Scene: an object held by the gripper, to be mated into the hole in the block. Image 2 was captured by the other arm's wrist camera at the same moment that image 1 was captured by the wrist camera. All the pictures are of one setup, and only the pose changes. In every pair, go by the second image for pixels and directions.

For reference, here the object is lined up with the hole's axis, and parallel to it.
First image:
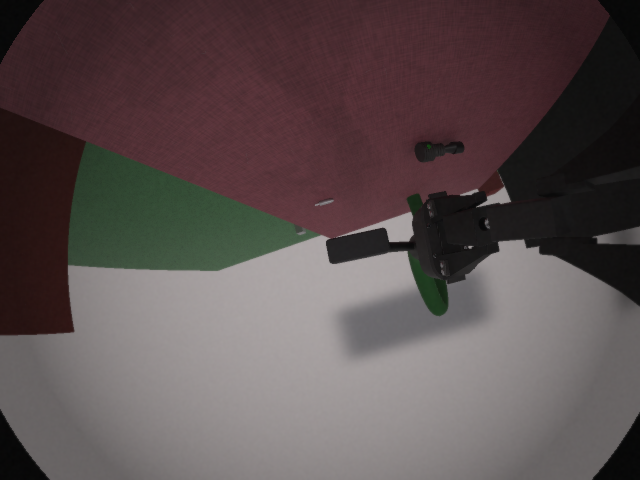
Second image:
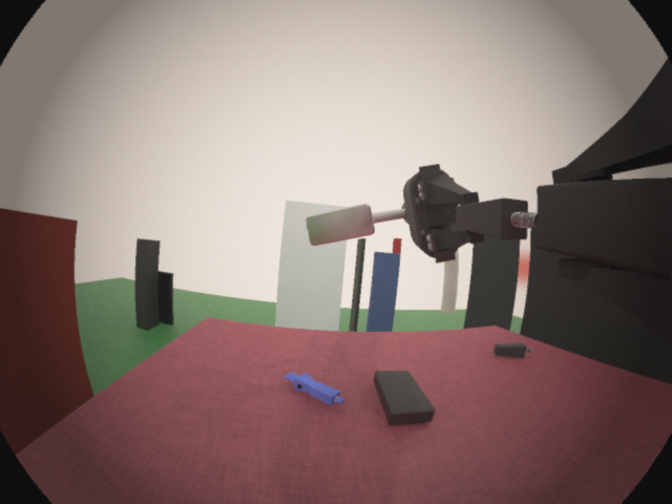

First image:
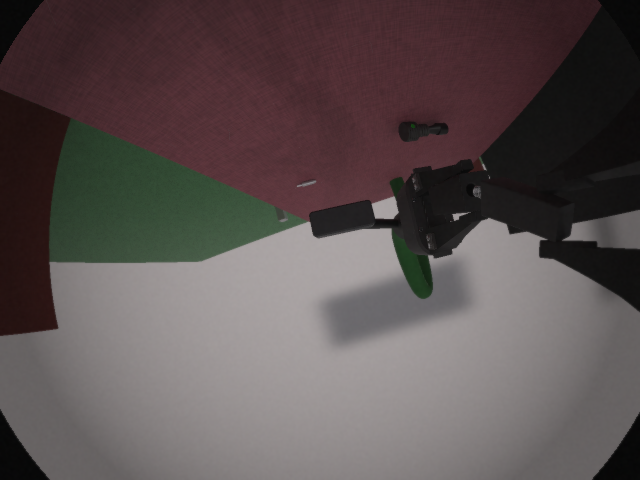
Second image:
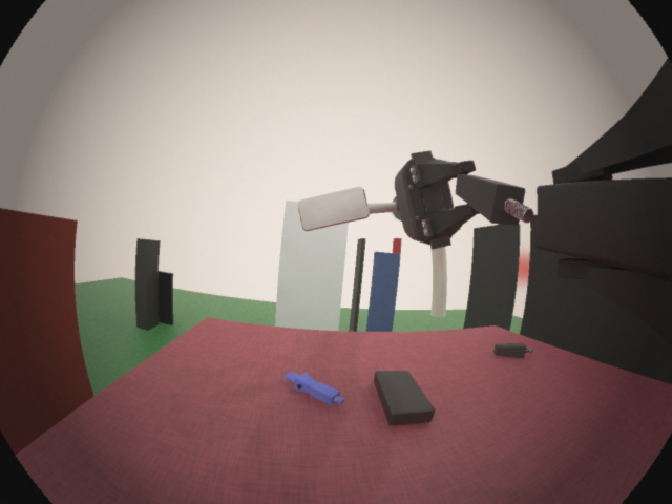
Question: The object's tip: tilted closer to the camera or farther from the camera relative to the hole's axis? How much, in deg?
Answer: closer, 4 deg
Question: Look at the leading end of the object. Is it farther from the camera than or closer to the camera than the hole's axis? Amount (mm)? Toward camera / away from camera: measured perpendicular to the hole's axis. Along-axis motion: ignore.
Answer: closer, 3.1 mm
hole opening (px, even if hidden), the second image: (548, 221)
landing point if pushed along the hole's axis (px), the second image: (544, 216)

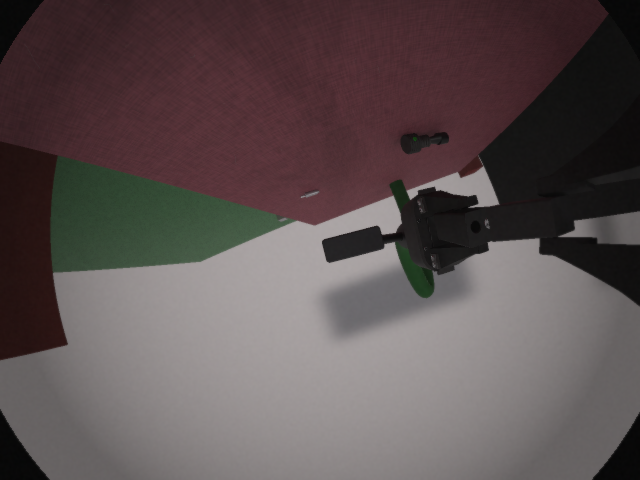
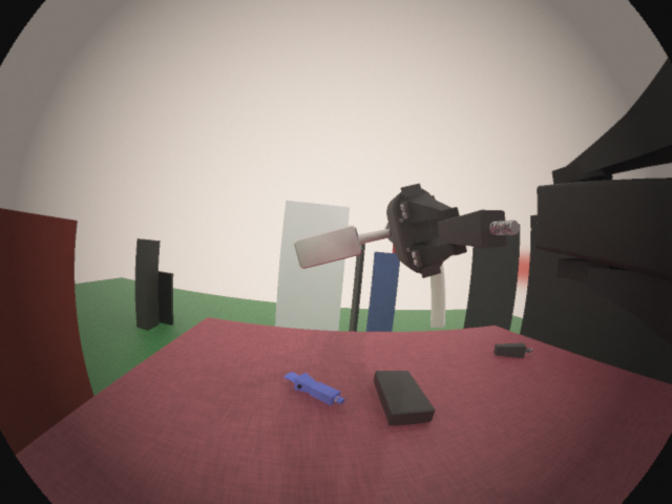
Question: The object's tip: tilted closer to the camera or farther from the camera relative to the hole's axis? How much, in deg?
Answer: farther, 4 deg
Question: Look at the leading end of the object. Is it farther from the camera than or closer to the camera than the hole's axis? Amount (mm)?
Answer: closer, 2.2 mm
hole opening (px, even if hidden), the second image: (548, 221)
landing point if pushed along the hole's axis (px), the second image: (545, 230)

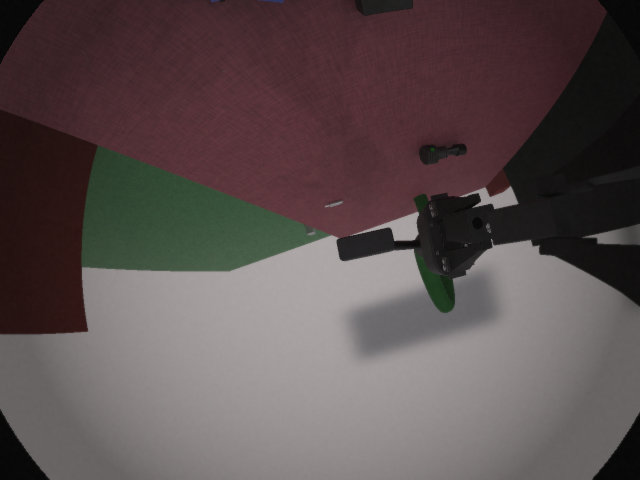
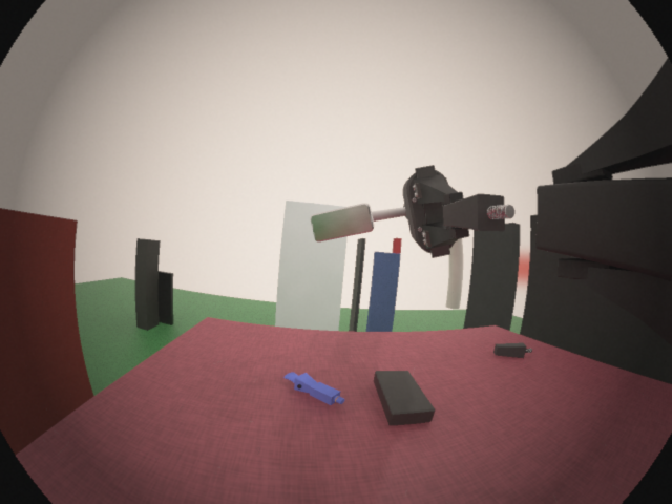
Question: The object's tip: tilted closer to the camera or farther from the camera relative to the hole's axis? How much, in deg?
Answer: closer, 2 deg
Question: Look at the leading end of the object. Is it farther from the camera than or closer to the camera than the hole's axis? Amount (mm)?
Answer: closer, 2.8 mm
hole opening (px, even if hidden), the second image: (548, 221)
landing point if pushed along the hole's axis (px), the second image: (544, 212)

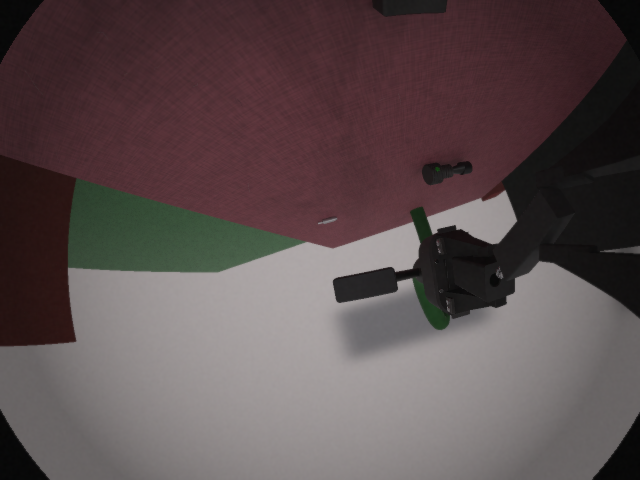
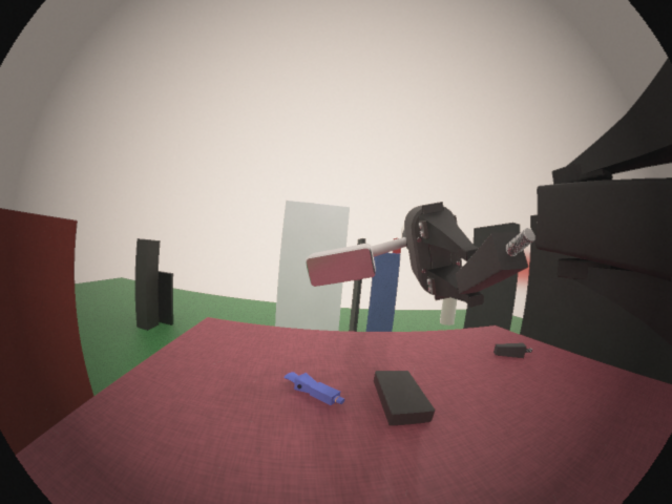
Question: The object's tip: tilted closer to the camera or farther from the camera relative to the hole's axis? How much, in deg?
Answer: closer, 3 deg
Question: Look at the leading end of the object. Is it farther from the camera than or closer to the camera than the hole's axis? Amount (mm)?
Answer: closer, 1.6 mm
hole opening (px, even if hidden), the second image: (548, 221)
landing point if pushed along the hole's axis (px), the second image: (545, 236)

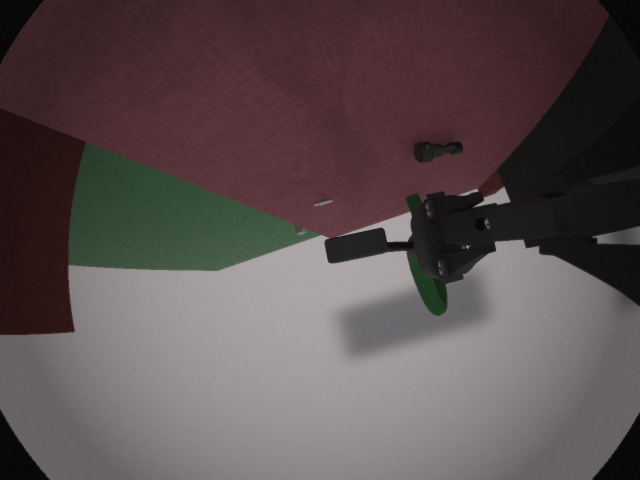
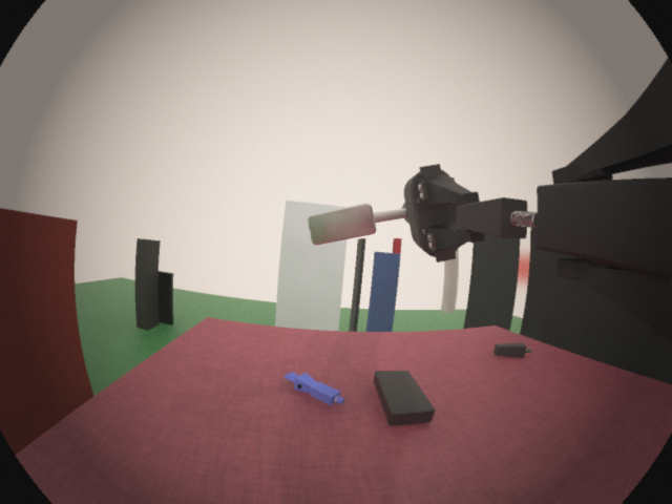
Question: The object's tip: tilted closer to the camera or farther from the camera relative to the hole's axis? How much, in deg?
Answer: 0 deg
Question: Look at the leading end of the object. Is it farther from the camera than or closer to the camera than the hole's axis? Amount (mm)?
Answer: farther, 1.8 mm
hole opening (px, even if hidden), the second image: (548, 221)
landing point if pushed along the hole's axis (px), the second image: (550, 220)
